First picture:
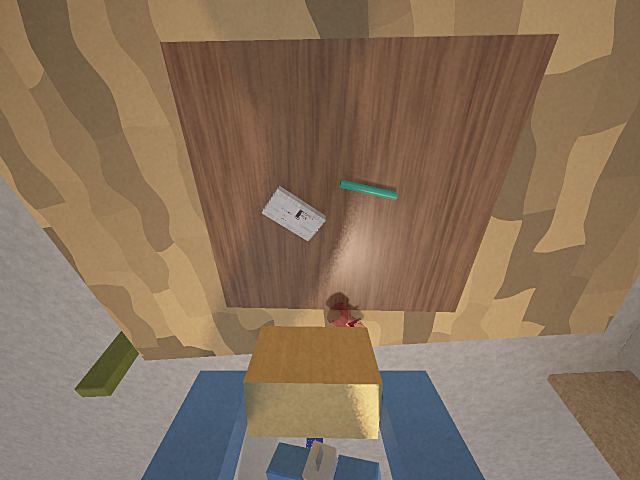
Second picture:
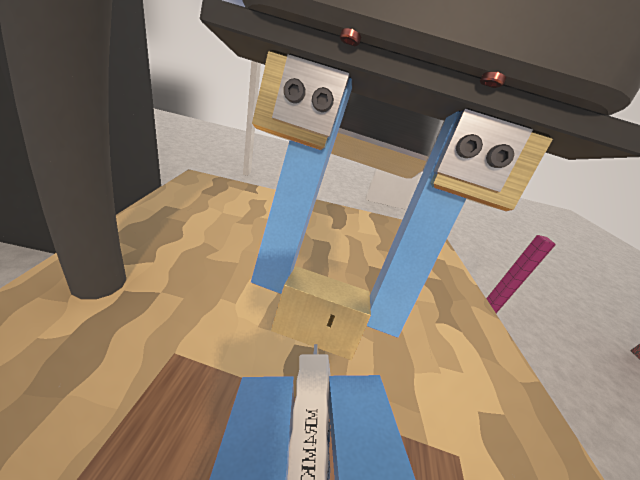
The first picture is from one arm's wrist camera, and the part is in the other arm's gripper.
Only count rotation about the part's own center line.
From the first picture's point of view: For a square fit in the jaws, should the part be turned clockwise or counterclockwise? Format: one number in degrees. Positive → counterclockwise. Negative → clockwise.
6
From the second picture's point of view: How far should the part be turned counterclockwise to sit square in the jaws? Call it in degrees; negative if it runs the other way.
-6
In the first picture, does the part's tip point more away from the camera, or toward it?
toward
